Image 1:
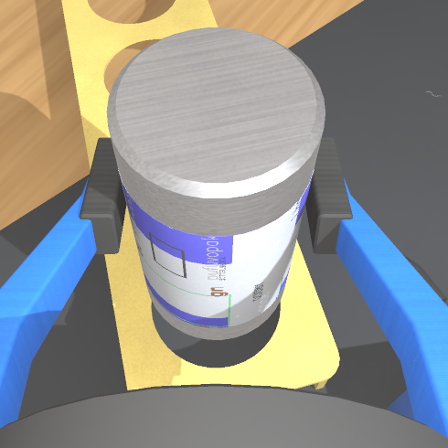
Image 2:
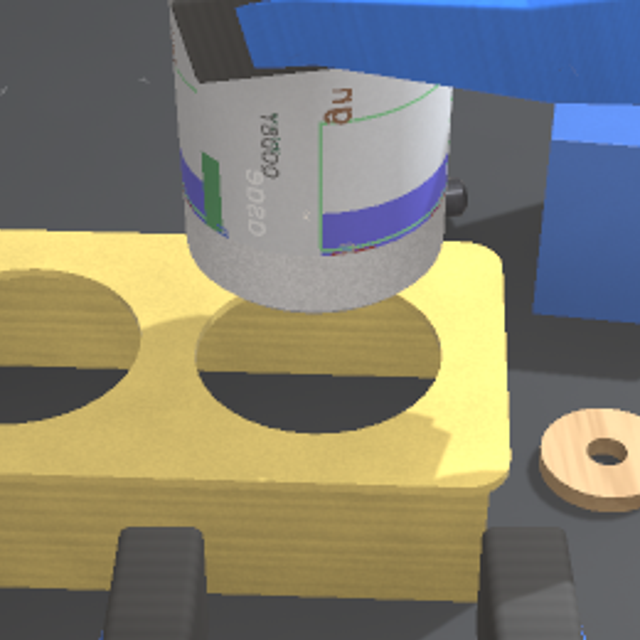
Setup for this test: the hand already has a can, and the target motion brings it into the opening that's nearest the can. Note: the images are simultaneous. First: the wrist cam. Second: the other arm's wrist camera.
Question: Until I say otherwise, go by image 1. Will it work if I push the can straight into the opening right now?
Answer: Yes. It's lined up and straight, so slide it straight in.
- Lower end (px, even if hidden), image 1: [216, 272]
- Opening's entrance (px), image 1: [215, 301]
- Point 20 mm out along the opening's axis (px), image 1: [215, 278]
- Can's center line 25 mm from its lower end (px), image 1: [216, 236]
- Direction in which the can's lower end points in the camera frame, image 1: [0.00, 0.57, 0.82]
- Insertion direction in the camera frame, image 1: [0.00, 0.57, 0.82]
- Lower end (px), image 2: [315, 241]
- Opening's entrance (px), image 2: [318, 351]
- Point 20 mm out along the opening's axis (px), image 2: [317, 260]
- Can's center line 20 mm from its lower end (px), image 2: [314, 139]
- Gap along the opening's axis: 23.7 mm
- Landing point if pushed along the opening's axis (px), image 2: [316, 350]
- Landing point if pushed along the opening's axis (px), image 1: [216, 300]
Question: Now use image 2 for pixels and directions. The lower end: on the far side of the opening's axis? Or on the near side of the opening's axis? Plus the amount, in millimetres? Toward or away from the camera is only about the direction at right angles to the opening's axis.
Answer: Far side, 0.1 mm
